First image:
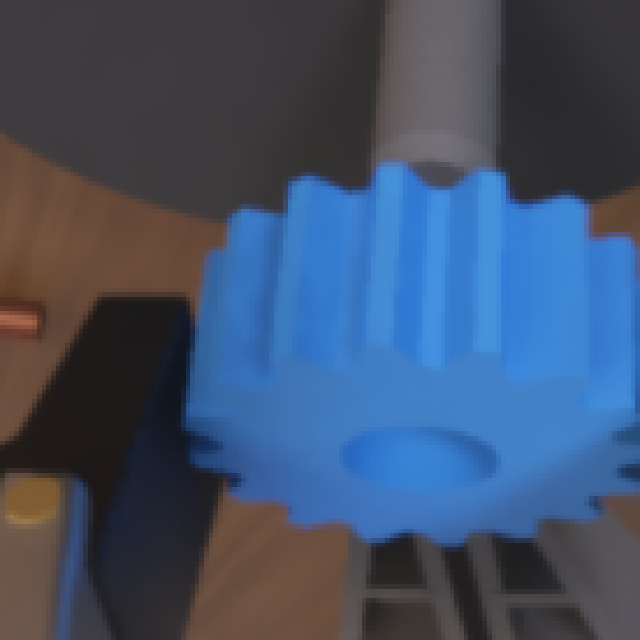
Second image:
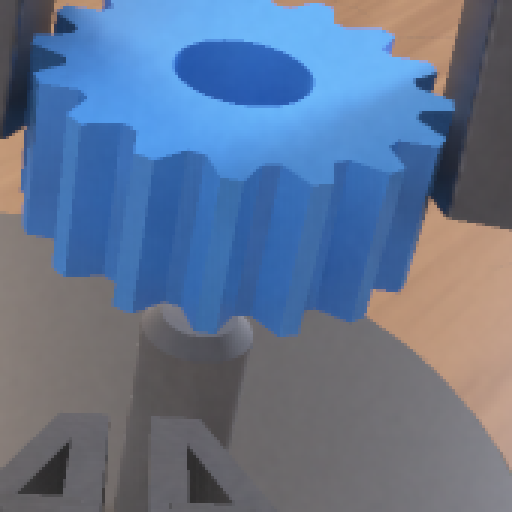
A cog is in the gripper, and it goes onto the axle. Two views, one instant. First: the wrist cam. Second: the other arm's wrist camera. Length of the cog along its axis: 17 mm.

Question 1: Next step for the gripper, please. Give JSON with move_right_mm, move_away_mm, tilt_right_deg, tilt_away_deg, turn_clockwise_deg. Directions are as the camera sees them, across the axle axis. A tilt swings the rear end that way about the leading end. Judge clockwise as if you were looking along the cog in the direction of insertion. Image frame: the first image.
{"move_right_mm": -0.1, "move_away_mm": 0.0, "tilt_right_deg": 0, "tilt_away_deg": 0, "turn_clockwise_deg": 0}
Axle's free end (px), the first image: [432, 186]
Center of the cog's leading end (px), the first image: [427, 297]
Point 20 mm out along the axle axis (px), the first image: [423, 365]
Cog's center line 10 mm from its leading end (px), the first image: [422, 392]
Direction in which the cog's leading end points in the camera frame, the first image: [-0.03, -0.81, 0.59]
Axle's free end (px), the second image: [199, 314]
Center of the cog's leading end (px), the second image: [217, 217]
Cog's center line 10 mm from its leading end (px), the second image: [232, 133]
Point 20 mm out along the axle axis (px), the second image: [227, 156]
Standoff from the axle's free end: 13 mm
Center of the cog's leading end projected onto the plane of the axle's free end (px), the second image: [200, 314]
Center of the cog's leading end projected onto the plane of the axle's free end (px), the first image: [433, 187]
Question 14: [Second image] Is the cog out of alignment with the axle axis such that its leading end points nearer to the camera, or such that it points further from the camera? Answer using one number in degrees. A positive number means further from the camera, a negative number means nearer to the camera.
-0.1
